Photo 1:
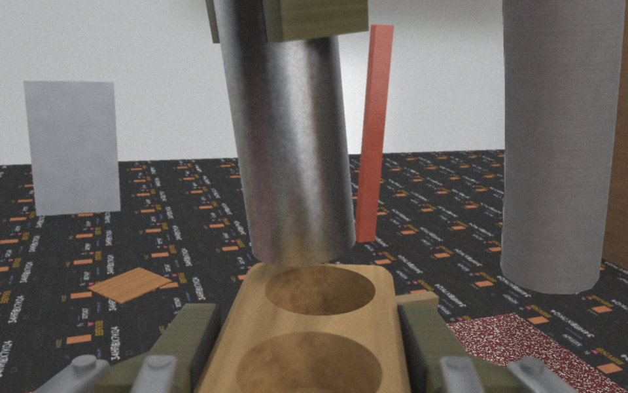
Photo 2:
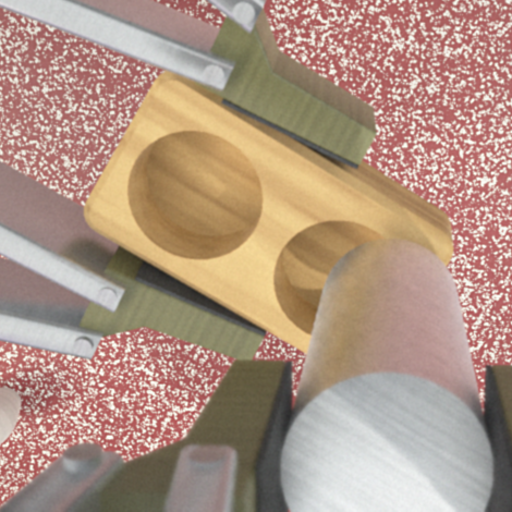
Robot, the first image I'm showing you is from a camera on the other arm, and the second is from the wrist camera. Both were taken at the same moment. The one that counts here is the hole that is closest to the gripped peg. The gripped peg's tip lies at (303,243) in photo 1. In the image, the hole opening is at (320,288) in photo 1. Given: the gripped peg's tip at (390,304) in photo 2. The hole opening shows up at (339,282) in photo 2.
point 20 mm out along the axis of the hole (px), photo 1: (320,222)
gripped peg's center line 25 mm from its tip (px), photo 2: (389,345)
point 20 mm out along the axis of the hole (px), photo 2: (331,320)
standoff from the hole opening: 0.9 cm
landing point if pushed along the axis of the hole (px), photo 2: (391,288)
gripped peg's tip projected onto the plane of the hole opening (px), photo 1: (303,271)
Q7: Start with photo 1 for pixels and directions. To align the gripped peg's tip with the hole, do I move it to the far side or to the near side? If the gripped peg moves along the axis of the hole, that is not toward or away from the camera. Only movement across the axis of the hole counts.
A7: near side
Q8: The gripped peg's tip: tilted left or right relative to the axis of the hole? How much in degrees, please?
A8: 6 degrees right
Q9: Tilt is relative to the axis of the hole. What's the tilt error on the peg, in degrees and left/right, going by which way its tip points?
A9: 6° right
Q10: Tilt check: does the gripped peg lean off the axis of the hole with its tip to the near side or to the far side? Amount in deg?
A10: 2 degrees to the far side
